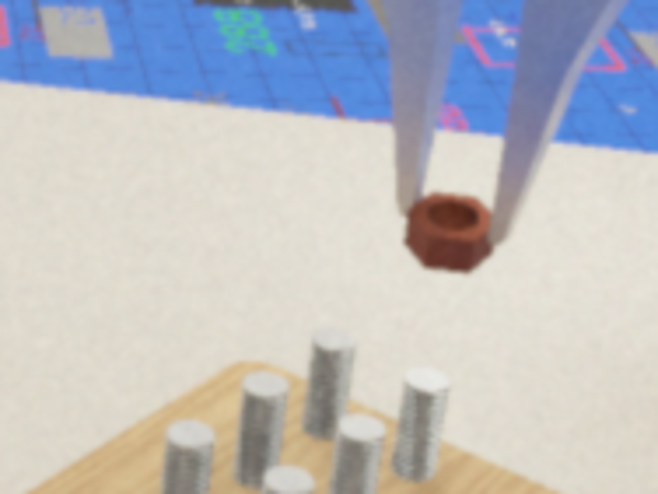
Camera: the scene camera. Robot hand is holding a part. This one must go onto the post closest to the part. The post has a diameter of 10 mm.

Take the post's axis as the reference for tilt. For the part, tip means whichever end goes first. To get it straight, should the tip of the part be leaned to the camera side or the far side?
Lean it 8° to the camera side.
